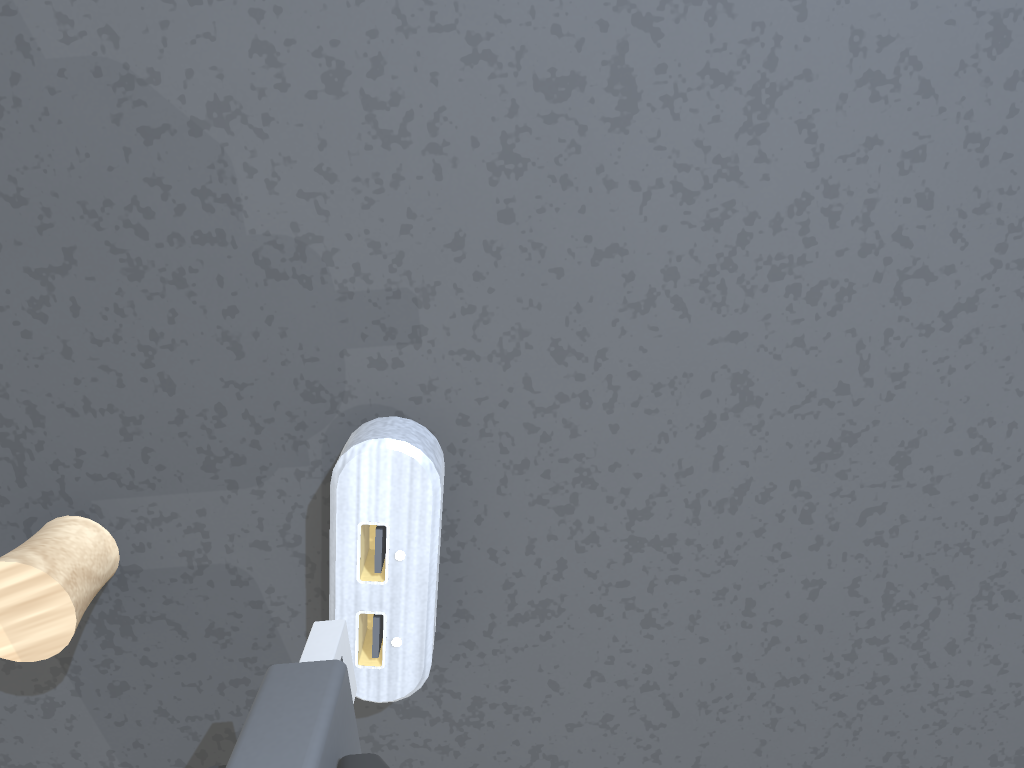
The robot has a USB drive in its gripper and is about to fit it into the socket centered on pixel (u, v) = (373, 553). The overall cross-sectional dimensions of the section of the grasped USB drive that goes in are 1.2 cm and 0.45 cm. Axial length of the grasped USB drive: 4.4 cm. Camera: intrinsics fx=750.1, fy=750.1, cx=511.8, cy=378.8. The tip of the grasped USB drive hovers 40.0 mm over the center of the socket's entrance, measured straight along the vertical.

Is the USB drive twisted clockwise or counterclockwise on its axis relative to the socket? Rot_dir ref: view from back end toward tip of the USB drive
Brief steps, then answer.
Across its tip, its midline runs from (320, 657) to (351, 654)
Matched to the socket, that would run from (319, 655) to (352, 656)
So it's rolled about 9° counterclockwise
So: counterclockwise
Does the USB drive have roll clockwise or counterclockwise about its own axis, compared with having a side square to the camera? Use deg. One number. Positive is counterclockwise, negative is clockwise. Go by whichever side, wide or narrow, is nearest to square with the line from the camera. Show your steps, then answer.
Across its tip, its midline runs from (320, 657) to (351, 654)
Square to the camera, that would run from (320, 651) to (351, 659)
So it's rolled about 22° counterclockwise
So: 22
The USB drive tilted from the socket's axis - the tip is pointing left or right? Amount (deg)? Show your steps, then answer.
Tip at (336, 655)
10 mm back along its center line: (320, 706)
If it were straight, that would be at (320, 706)
The difference has a component of 0.0 px left
At about 7.87 px/mm, that's 0.0 / 7.87 = 0.0 mm
Its back end leans asin(0.0 / 10) = 0° that way
So: 0°
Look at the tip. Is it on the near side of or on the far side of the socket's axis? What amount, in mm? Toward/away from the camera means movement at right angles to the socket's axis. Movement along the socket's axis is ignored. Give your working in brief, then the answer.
Tip at (336, 655), socket at (373, 553)
Gap along the axis ≈ 40.0 mm
Pushed straight in, it lands at (376, 520)
Its miss has a component of 33.0 px to the near side
Scale that way ≈ 4.61 px/mm
Offset = 33.0 / 4.61 = 7.2 mm
So: 7.2 mm to the near side
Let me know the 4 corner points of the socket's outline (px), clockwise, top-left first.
(361, 524), (386, 525), (384, 581), (359, 580)
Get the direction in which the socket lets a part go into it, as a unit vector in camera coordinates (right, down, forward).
[-0.03, -0.30, 0.95]
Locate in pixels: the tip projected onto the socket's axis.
(331, 697)
